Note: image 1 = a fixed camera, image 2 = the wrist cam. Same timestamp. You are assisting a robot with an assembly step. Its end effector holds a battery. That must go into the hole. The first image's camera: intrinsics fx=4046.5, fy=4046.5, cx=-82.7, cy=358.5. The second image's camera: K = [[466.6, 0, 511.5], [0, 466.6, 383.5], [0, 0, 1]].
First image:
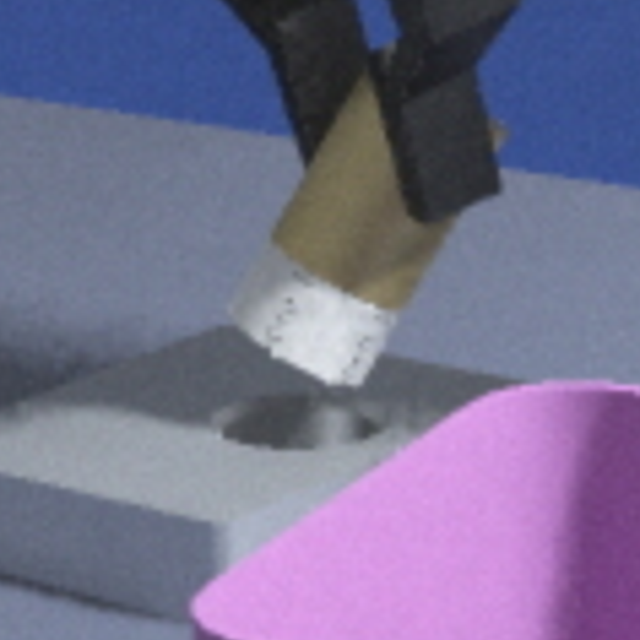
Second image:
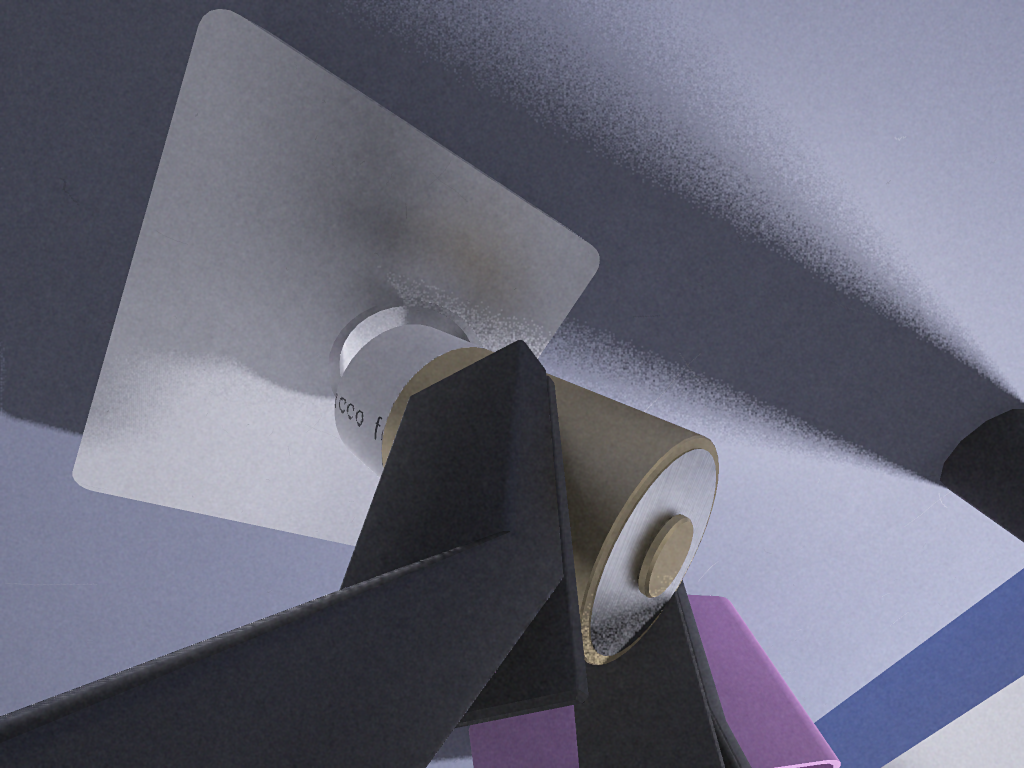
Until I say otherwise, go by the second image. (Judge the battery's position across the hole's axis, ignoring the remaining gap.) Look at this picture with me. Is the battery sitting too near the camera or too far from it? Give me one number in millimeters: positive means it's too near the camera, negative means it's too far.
+2.3 mm
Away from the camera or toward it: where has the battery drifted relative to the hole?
Toward it
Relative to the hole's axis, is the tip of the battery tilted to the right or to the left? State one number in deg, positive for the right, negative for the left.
-30
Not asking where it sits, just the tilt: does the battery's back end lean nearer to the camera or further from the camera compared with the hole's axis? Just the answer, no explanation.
nearer
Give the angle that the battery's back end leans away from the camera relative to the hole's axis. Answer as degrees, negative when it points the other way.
-7
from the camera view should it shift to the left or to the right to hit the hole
to the right
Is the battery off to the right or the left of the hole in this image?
The left
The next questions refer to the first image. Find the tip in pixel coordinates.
(293, 347)
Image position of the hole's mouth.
(300, 420)
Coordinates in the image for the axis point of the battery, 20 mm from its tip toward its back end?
(351, 247)
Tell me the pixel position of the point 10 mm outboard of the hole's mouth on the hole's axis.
(298, 364)
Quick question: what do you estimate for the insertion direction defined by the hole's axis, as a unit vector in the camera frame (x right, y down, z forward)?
[0.05, 0.96, 0.29]
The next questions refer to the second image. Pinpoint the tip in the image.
(405, 396)
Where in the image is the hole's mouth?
(410, 373)
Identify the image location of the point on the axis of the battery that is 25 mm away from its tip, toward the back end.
(501, 454)
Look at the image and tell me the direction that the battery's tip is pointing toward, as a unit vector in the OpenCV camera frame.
[-0.68, -0.31, 0.66]
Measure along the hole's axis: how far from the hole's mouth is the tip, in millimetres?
12.4 mm
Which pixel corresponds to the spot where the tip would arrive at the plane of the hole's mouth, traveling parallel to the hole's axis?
(403, 363)
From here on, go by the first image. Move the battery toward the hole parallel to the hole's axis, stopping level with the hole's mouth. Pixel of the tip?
(295, 416)
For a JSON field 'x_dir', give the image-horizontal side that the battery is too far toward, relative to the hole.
left
